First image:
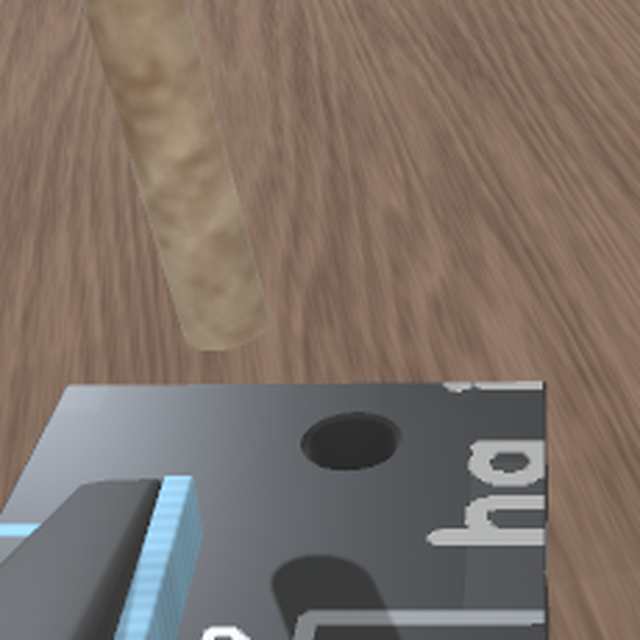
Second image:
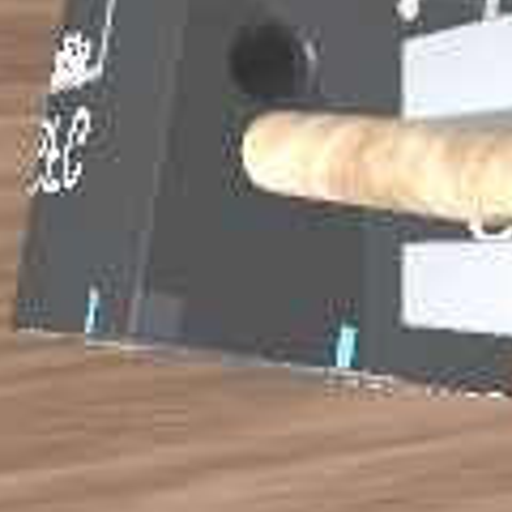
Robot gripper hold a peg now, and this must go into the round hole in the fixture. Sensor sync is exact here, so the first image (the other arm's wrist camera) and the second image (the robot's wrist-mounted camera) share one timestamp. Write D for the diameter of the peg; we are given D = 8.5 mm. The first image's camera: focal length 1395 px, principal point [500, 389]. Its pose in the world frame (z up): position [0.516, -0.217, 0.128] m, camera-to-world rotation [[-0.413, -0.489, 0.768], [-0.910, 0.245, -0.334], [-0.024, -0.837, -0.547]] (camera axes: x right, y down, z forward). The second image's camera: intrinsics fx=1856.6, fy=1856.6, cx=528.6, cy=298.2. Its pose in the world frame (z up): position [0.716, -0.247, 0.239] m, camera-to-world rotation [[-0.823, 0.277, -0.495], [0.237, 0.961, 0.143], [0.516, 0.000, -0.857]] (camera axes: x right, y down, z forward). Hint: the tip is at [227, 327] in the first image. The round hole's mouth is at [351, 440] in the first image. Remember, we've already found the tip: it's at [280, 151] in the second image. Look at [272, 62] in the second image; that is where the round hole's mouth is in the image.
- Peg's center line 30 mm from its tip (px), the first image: [144, 36]
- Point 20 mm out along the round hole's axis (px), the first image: [334, 267]
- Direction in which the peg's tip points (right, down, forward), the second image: [-0.52, -0.11, 0.85]
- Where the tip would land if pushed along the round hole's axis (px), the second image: [236, 159]
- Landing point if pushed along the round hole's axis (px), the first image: [242, 428]

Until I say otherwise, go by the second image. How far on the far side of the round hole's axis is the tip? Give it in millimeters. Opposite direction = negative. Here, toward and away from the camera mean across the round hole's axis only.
-7.0

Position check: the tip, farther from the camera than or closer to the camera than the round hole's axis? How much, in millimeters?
Closer, 7.0 mm

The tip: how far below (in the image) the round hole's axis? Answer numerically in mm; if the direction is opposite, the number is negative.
9.6

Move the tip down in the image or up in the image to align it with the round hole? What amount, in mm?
Up, 9.6 mm

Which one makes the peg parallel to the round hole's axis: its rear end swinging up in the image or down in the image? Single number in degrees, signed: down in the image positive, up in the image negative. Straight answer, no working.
-6

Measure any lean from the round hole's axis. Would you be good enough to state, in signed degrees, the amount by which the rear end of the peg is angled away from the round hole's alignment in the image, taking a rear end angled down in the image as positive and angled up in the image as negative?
+6°
